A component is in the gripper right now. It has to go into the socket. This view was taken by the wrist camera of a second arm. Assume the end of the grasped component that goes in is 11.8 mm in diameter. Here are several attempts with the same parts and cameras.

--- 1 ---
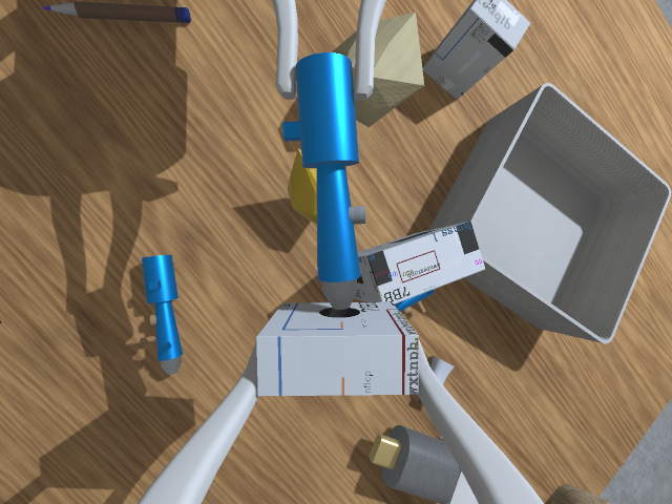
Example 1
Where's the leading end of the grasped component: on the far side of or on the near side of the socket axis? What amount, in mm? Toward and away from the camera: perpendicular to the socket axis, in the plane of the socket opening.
0.2 mm to the near side

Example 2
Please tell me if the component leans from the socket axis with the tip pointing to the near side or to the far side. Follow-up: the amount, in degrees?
5° to the far side

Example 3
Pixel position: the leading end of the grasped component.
[341, 306]

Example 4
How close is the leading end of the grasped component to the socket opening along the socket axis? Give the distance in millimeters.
1.9 mm

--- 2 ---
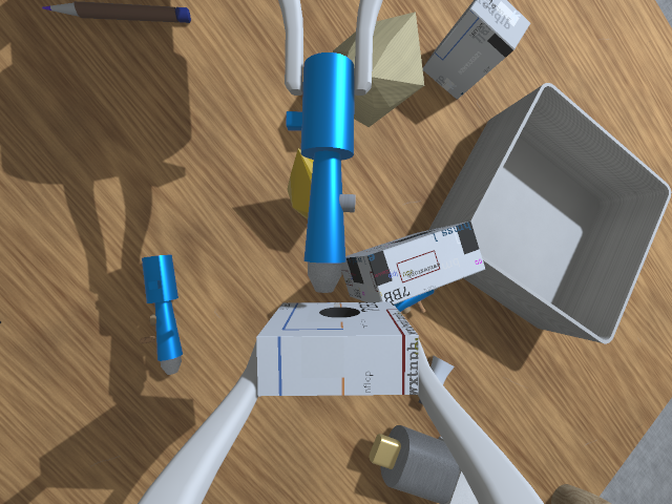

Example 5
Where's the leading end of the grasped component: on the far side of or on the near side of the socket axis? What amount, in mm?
2.6 mm to the far side

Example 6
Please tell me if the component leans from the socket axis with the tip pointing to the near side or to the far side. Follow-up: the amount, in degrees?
1° to the near side

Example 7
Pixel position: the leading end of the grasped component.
[324, 291]

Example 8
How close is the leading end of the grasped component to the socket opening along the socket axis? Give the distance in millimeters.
6.7 mm

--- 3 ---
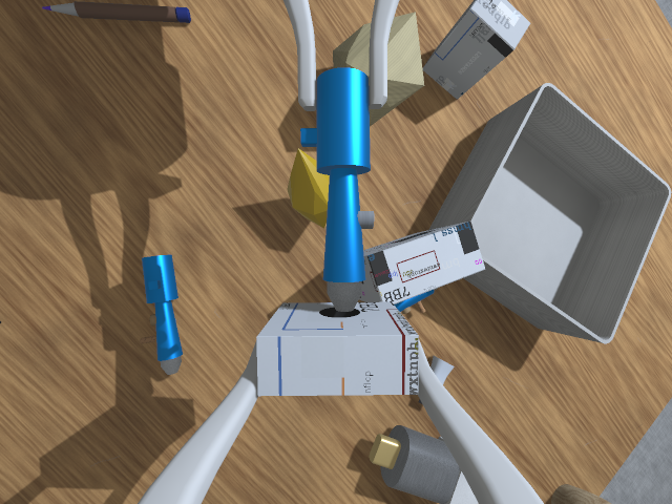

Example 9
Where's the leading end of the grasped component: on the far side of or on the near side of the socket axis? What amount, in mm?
0.4 mm to the far side

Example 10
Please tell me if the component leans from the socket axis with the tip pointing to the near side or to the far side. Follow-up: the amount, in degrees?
0°

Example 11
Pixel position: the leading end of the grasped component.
[344, 309]

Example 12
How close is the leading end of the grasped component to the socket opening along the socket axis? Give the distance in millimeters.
0.7 mm

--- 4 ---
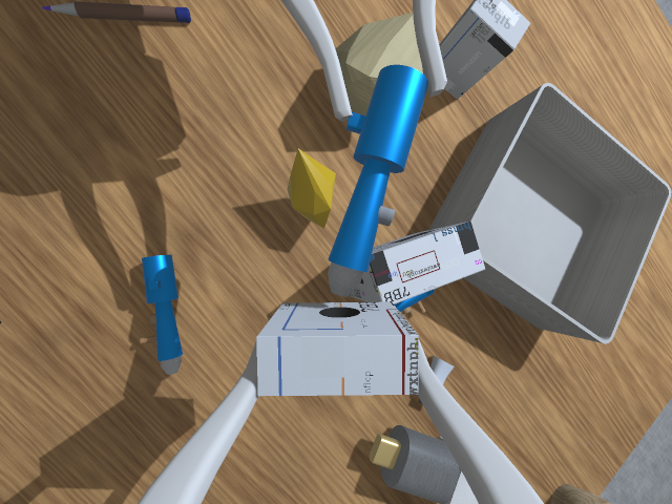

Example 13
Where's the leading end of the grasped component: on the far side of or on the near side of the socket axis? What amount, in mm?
3.5 mm to the far side

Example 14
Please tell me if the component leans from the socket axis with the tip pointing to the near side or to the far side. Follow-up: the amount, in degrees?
0°

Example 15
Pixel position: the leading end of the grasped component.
[339, 293]

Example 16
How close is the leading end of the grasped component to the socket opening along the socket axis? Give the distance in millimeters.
5.5 mm
